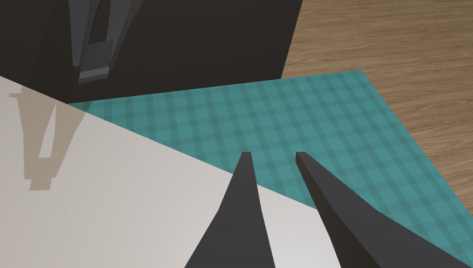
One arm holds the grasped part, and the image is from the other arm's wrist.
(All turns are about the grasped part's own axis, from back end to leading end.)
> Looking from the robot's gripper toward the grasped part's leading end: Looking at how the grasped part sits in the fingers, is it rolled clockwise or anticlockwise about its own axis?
Clockwise
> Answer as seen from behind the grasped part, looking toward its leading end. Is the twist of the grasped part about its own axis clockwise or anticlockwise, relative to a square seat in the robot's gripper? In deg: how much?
17 degrees clockwise
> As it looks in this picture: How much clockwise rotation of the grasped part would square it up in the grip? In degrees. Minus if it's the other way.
+17
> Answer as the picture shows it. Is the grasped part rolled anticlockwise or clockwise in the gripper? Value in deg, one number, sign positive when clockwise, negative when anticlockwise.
-17
